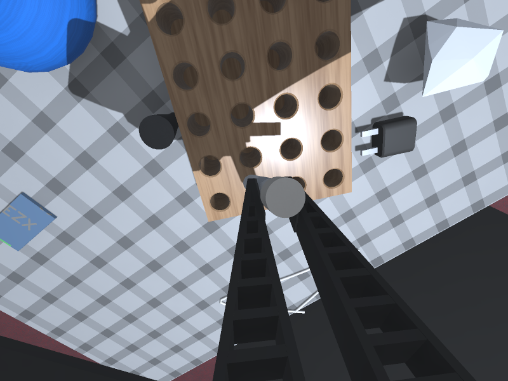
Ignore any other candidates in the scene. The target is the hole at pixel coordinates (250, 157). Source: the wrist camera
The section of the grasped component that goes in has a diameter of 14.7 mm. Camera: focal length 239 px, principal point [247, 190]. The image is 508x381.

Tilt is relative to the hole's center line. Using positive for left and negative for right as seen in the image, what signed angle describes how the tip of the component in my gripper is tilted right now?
7°
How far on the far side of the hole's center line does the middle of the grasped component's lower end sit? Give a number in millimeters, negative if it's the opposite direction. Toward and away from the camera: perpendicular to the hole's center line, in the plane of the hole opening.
19.9
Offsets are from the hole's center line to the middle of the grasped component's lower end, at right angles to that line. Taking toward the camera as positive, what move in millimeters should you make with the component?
19.9 mm
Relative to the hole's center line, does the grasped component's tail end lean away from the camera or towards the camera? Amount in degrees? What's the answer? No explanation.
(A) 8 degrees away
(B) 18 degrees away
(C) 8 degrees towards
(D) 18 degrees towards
D
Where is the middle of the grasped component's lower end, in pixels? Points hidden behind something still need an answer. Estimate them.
[251, 182]
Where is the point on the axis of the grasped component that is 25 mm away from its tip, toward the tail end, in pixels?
[255, 184]
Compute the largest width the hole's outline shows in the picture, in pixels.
21
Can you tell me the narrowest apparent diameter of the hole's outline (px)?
20
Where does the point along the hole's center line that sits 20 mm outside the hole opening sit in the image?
[252, 165]
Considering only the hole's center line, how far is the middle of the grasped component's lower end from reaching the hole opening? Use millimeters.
Hard to tell at this size: probably 0 to 17 mm. A closer look would settle it.
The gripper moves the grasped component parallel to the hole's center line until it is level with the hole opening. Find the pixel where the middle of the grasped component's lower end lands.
[250, 179]
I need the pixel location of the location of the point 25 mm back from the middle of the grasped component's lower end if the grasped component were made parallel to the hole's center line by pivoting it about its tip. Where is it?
[254, 195]
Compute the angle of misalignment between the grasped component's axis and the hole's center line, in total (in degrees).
20
